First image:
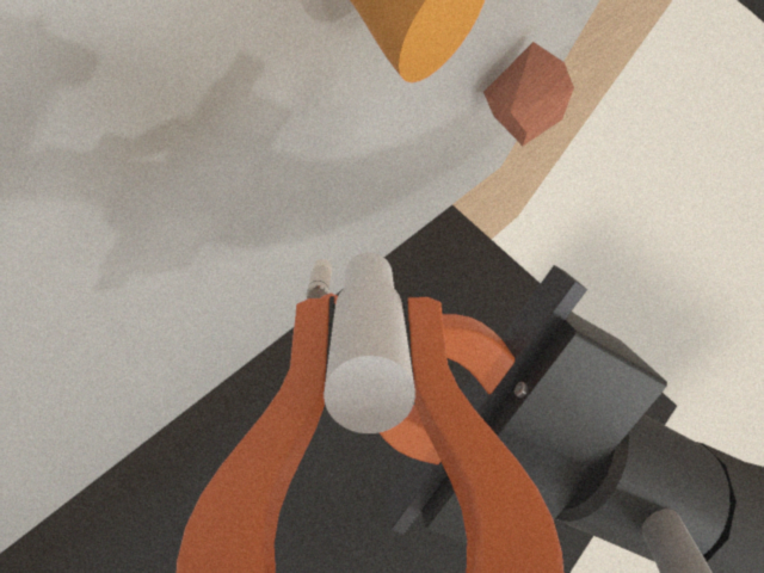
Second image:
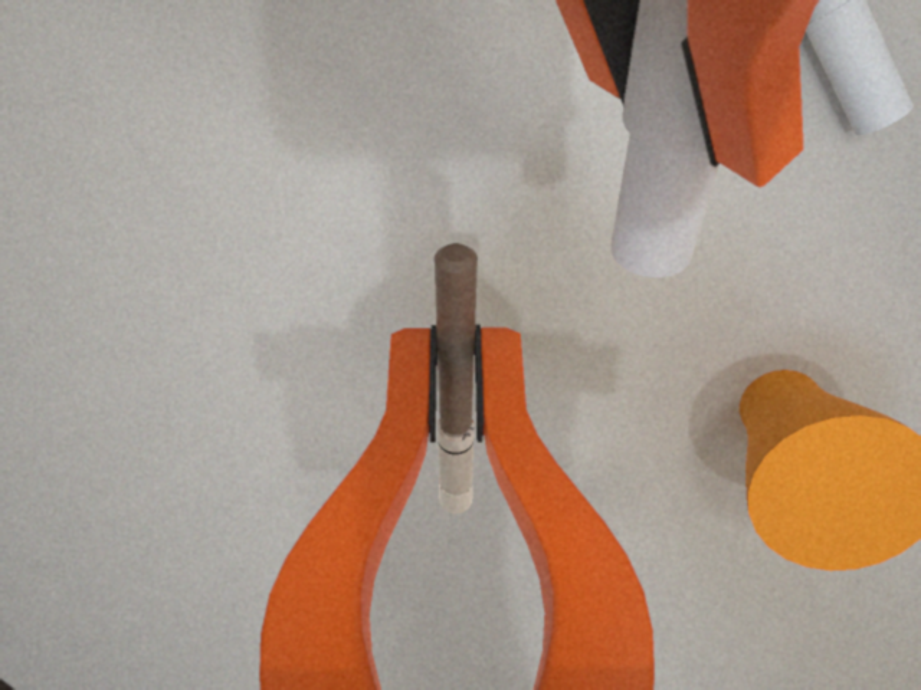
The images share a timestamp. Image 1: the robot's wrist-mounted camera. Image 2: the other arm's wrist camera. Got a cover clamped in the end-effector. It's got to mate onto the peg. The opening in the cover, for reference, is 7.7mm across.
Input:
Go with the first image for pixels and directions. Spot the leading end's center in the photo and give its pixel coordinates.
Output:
(368, 274)
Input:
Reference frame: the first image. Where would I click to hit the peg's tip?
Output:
(306, 356)
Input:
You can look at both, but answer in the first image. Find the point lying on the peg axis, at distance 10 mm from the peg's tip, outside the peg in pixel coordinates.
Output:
(302, 373)
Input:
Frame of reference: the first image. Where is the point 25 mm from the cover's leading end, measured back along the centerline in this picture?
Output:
(368, 313)
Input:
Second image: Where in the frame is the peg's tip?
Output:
(455, 252)
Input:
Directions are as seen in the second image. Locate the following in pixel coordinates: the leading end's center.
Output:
(650, 251)
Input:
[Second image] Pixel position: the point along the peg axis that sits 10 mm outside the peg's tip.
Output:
(455, 201)
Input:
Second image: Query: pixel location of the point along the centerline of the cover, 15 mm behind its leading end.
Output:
(669, 169)
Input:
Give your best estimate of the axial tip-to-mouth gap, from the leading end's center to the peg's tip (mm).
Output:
2.3
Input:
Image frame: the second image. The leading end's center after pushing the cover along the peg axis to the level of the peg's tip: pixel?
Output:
(647, 262)
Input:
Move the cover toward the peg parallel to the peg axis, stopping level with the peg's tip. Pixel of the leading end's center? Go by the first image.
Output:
(368, 271)
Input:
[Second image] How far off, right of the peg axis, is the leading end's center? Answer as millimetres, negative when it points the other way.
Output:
+30.4
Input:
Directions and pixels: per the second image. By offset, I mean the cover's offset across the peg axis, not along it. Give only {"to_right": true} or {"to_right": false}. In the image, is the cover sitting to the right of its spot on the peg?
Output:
{"to_right": true}
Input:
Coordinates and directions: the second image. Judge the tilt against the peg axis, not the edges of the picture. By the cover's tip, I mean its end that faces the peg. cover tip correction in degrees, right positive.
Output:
-3
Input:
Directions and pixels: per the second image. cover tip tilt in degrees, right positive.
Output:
3
